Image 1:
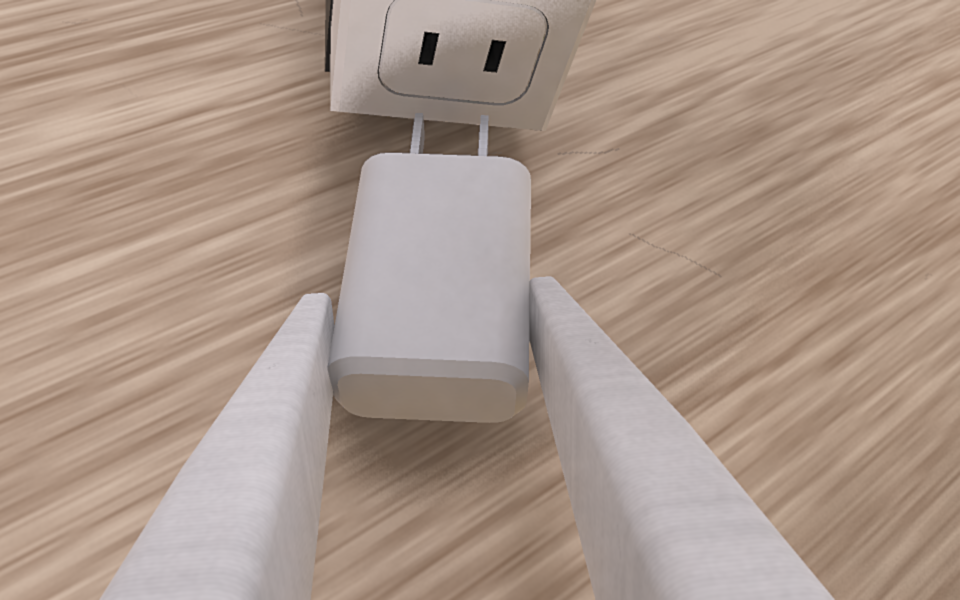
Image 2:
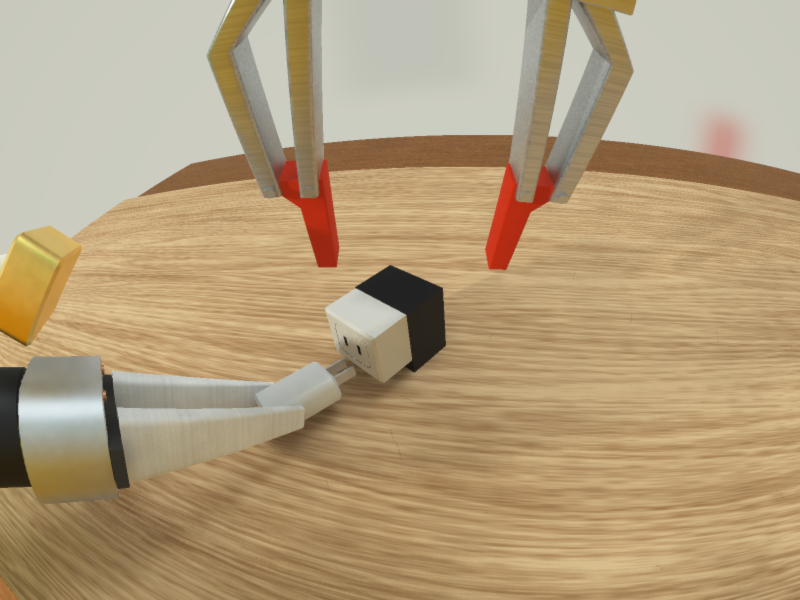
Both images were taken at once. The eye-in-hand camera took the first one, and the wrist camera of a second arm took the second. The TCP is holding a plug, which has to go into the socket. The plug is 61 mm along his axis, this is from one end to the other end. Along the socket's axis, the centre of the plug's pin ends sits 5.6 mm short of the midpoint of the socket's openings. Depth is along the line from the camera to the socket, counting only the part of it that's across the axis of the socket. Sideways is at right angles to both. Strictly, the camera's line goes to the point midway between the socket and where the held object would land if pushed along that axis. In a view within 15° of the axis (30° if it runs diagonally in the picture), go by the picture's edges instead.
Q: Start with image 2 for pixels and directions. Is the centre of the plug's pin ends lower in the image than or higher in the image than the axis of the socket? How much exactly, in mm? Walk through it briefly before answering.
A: Leading end at [350, 366], socket at [352, 345]
Gap along the axis ≈ 5.6 mm
Pushed straight in, it lands at [356, 361]
Its miss has a component of 15.0 px toward the bottom of the picture
Scale that way ≈ 1.63 px/mm
Offset = 15.0 / 1.63 = 9.2 mm
Final answer: lower, 9.2 mm

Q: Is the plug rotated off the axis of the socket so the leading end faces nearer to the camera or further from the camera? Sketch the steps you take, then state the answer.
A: If it were straight, the plug would be seen about 70° from end-on
It's seen about 75° from end-on
Its tail end leans 75 - 70 = 5° further from the camera, so its leading end points nearer to the camera
Final answer: nearer

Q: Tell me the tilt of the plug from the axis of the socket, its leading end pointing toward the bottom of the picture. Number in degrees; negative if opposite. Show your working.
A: Leading end at [350, 366]
30 mm back along its center line: [308, 390]
If it were straight, that would be at [312, 394]
The difference has a component of 5.2 px toward the top of the picture
At about 1.68 px/mm, that's 5.2 / 1.68 = 3.1 mm
Its tail end leans asin(3.1 / 30) = 6° that way, so its leading end points toward the bottom of the picture
Final answer: 6

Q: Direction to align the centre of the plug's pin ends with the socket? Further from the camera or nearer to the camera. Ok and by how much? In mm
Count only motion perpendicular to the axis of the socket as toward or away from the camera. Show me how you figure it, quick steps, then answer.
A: Image 2: leading end at [350, 366], socket at [352, 345]
Image 1: leading end at [452, 124], socket at [461, 52]
Let g be the gap along the axis, d the offset away from image 2's camera, and s the offset downward in image 2
s ≈ 9.2 mm
In image 2 it looks 8.7 mm out along the axis: 0.93 g + 0.38 d - 0.01 s = 8.7
In image 1 it looks -3.6 mm across the axis (right is positive): -0.87 d + 0.5 s = -3.6
Solving: g = 5.6 mm, d = 9.4 mm
Final answer: nearer, 9.4 mm

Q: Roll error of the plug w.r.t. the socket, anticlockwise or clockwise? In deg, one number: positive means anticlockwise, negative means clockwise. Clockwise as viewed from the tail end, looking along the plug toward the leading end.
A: 12

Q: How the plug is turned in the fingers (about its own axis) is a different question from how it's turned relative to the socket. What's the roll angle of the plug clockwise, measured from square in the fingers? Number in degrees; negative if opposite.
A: 0
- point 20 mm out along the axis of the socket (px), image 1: [471, 129]
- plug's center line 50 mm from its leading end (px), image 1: [433, 338]
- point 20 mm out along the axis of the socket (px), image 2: [326, 364]
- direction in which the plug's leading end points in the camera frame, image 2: [0.79, -0.43, 0.44]
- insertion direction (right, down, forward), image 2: [0.70, -0.49, 0.53]
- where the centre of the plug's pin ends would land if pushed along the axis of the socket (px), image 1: [450, 104]
